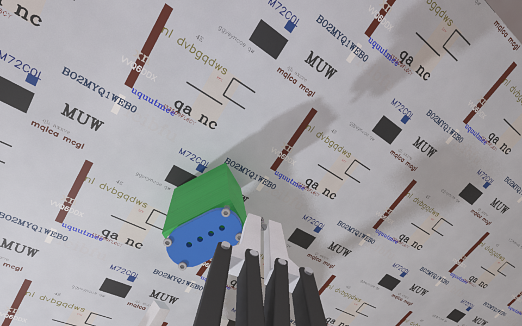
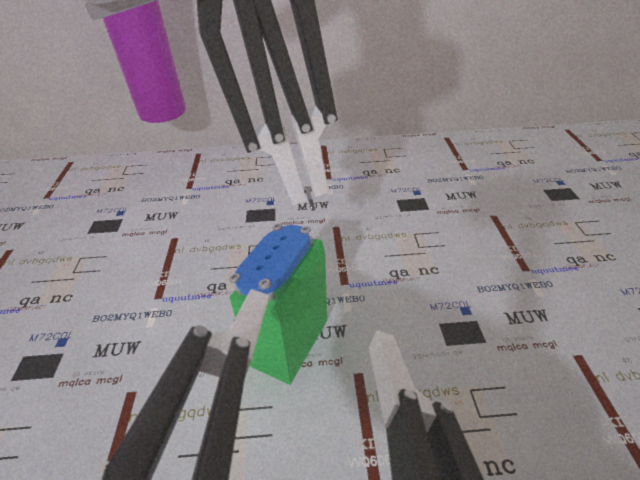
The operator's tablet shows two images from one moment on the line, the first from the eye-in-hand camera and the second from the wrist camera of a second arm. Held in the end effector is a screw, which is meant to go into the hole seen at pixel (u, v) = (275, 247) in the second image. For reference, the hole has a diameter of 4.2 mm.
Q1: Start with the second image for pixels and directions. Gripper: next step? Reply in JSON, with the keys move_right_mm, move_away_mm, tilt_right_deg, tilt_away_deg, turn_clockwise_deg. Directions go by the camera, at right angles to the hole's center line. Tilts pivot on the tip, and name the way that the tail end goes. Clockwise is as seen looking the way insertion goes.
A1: {"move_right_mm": -30.1, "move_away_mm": -24.6, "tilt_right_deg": 0, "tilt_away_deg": 0, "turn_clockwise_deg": 0}
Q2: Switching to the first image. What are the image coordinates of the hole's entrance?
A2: (210, 233)
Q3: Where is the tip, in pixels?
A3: (261, 218)
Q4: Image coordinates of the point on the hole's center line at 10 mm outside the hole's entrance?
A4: (209, 239)
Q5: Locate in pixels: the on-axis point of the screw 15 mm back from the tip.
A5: (262, 226)
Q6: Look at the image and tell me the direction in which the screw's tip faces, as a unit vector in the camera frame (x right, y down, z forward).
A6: [-0.05, -0.17, 0.98]
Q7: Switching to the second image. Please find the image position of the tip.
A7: (313, 209)
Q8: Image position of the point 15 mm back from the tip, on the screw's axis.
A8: (307, 190)
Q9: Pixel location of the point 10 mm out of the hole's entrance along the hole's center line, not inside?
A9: (270, 234)
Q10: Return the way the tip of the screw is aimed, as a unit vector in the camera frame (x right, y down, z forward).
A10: [0.24, 0.78, 0.58]
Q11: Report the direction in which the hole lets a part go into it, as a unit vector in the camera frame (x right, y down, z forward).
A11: [0.24, 0.78, 0.58]
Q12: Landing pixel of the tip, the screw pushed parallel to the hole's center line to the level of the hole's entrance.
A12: (314, 211)
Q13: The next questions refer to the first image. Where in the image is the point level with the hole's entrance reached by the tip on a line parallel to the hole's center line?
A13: (261, 218)
